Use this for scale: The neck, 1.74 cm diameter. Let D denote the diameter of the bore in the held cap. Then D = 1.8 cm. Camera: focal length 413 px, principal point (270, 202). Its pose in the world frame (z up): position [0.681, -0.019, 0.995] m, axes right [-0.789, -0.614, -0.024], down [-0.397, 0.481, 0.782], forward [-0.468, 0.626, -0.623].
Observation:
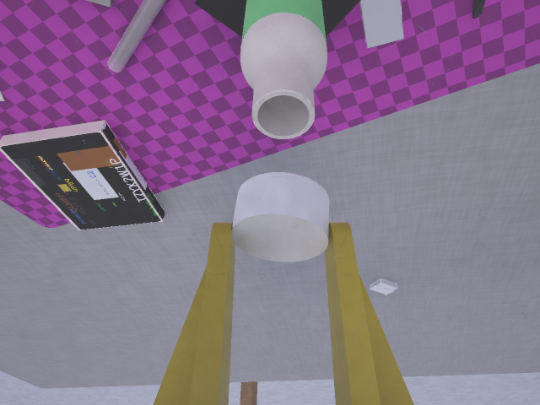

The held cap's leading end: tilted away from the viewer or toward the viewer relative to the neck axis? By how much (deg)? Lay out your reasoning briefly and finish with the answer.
Leading end at (283, 199)
10 mm back along its center line: (279, 235)
If it were straight, that would be at (283, 233)
The difference has a component of 2.0 px away from the viewer
At about 2.47 px/mm, that's 2.0 / 2.47 = 0.8 mm
Its tail end leans asin(0.8 / 10) = 5° that way, so its leading end points toward the viewer
Final answer: 5° toward
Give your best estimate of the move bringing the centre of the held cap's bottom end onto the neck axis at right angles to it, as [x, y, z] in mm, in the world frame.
[2.4, -2.8, 0.0]
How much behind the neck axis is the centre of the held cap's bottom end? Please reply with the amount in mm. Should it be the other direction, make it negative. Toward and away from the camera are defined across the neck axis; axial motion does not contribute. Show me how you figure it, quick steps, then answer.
Leading end at (283, 199), neck at (283, 116)
Gap along the axis ≈ 26.4 mm
Pushed straight on, it lands at (283, 127)
Its miss has a component of 10.3 px away from the viewer
Scale that way ≈ 2.78 px/mm
Offset = 10.3 / 2.78 = 3.7 mm
Final answer: 3.7
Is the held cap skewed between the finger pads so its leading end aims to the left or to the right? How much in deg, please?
6° right
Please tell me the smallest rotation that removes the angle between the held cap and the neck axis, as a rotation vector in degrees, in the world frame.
[6, -1, 0]
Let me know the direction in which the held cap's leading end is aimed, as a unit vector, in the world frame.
[-0.01, -0.11, -0.99]
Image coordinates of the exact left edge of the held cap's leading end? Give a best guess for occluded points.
(238, 196)
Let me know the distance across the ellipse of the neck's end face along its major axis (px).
63
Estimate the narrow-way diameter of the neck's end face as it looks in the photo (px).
49
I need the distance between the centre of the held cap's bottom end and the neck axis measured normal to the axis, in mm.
3.7
